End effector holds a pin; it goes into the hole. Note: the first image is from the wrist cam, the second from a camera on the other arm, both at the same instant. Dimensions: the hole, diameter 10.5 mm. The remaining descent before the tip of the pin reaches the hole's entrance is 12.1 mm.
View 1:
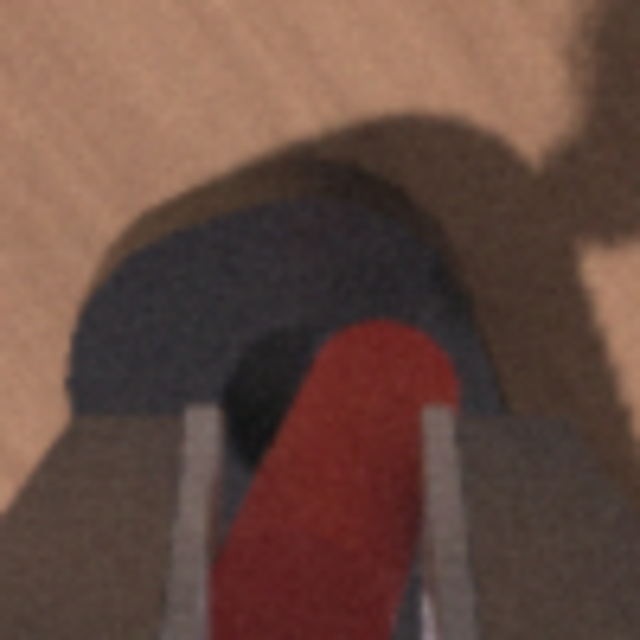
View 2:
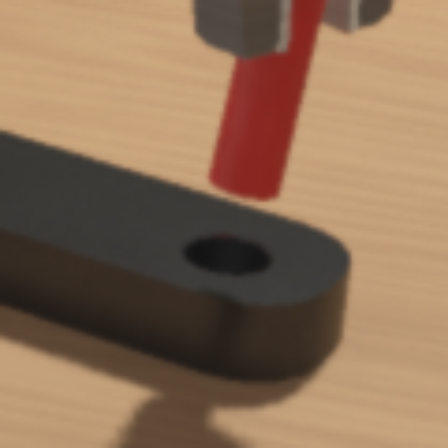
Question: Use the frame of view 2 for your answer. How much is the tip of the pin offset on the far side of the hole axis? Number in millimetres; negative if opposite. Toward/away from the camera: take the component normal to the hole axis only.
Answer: -6.6
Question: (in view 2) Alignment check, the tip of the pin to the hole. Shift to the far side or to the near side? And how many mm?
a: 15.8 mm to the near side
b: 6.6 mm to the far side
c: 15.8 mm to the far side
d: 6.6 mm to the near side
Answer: b
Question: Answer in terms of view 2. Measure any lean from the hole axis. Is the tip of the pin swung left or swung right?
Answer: It's swung left.
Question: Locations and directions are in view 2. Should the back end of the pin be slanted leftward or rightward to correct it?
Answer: It should be slanted leftward.
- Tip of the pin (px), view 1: [383, 394]
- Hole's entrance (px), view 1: [310, 414]
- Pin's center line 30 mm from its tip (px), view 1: [310, 576]
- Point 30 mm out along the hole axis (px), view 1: [307, 602]
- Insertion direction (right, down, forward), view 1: [0.00, -0.26, 0.97]
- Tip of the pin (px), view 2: [243, 186]
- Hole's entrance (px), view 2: [227, 254]
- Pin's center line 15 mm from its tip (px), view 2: [272, 65]
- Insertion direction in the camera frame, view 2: [-0.07, 0.94, 0.33]
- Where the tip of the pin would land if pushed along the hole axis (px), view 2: [233, 279]
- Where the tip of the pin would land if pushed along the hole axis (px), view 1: [379, 332]
